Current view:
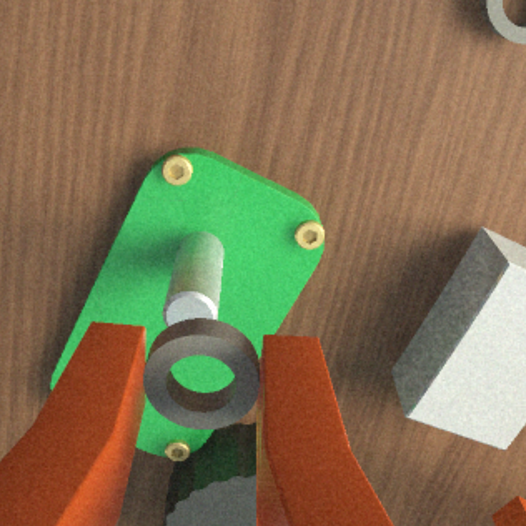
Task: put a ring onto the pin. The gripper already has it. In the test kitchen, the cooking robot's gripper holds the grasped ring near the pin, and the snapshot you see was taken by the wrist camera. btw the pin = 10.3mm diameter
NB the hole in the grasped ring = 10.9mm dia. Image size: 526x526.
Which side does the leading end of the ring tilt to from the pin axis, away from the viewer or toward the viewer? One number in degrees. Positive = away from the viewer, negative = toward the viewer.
0.1
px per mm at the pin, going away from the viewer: 4.6
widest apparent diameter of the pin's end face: 47 px
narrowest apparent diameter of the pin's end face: 40 px
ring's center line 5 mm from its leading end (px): (201, 383)
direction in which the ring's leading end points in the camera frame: [0.01, -0.31, 0.95]
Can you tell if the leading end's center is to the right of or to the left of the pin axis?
right
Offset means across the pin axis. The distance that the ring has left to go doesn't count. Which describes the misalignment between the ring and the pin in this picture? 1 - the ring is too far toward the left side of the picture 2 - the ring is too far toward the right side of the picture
2
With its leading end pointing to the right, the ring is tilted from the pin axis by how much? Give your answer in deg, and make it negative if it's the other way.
0.1
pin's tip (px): (189, 317)
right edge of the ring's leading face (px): (258, 373)
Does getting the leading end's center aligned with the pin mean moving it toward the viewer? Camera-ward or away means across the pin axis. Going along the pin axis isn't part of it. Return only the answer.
no
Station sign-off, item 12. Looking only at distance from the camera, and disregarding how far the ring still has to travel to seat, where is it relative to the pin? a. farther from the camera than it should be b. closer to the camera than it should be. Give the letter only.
b
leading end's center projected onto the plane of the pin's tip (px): (210, 307)
